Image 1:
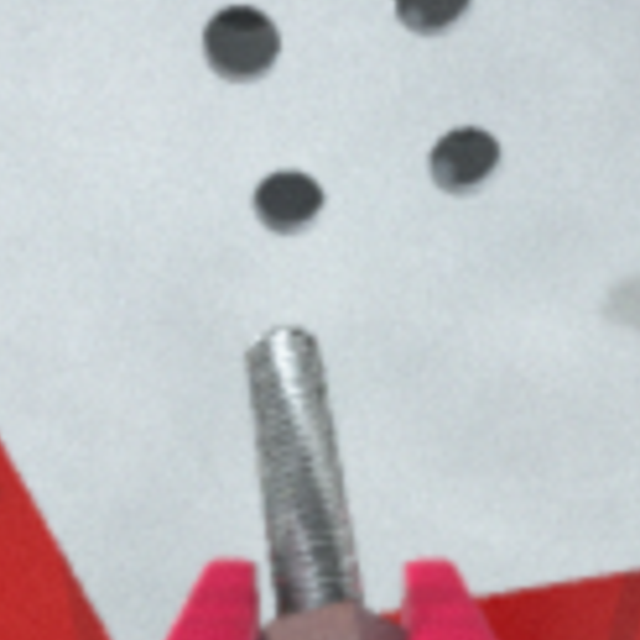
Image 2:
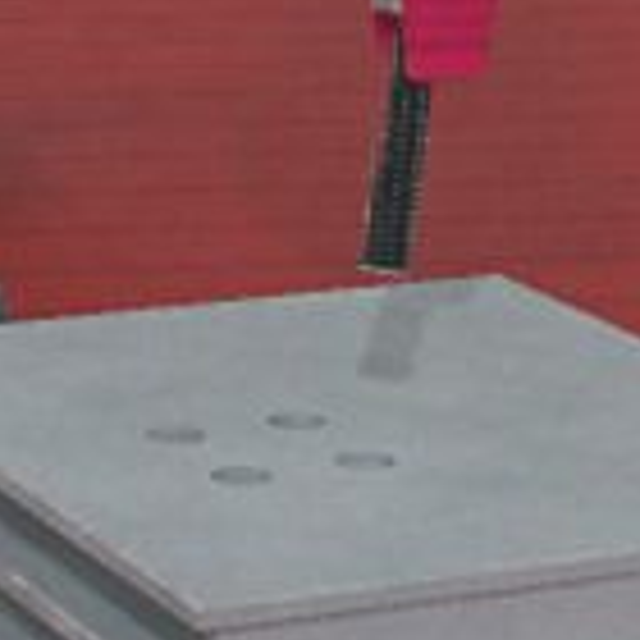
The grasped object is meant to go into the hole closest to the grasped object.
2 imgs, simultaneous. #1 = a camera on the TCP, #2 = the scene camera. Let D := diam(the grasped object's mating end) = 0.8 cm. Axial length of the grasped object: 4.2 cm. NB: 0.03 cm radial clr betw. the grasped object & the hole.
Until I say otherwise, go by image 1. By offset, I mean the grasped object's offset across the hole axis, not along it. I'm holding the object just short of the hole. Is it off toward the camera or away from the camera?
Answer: It's off away from the camera.
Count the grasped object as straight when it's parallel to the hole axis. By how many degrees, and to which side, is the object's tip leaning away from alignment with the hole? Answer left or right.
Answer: 8 degrees, left
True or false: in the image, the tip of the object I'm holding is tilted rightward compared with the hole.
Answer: False
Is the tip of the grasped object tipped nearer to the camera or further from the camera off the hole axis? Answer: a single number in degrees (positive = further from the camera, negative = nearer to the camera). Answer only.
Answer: -8
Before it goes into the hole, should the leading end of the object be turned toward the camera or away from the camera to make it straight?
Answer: away
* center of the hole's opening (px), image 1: (289, 203)
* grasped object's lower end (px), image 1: (282, 350)
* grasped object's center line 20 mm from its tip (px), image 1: (304, 501)
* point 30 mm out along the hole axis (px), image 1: (281, 350)
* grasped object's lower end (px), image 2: (384, 271)
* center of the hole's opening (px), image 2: (365, 460)
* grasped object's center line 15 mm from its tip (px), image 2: (399, 165)
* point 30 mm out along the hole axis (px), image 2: (370, 251)
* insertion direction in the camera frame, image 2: [-0.01, 0.99, 0.16]
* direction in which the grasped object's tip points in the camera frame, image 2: [-0.14, 0.99, 0.01]
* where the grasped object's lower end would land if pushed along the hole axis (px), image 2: (379, 460)
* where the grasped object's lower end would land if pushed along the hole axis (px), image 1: (289, 218)
